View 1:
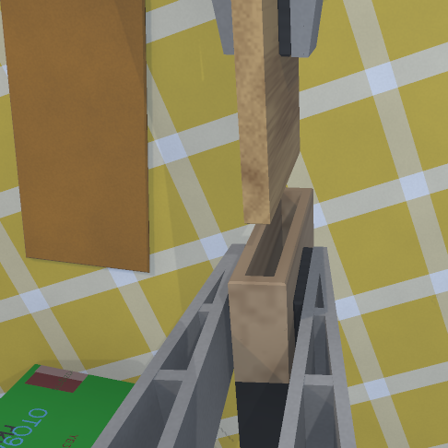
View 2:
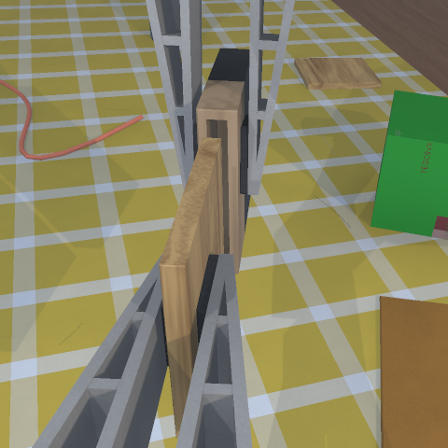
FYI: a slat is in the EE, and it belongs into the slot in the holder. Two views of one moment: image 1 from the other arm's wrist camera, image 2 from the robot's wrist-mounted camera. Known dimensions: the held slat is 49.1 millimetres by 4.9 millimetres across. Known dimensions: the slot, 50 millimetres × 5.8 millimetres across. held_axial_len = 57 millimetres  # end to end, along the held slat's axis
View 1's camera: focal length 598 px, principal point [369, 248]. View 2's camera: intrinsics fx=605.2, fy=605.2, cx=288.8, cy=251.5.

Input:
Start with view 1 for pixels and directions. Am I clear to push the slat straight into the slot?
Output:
Yes. It's lined up and straight, so slide it straight in.
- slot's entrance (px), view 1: [278, 226]
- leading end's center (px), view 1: [276, 182]
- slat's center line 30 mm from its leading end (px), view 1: [272, 43]
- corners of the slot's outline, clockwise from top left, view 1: [281, 190], [302, 190], [274, 276], [244, 275]
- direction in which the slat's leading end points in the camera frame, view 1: [-0.03, 0.90, 0.43]
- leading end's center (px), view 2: [214, 218]
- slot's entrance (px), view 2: [219, 199]
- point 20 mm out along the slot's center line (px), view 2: [210, 235]
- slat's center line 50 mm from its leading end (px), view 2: [185, 339]
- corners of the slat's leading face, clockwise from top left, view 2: [202, 137], [221, 138], [224, 287], [208, 286]
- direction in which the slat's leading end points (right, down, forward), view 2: [0.02, -0.57, 0.82]
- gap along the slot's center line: 10.8 mm
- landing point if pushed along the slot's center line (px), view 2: [219, 199]
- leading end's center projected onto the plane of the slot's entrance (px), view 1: [278, 226]
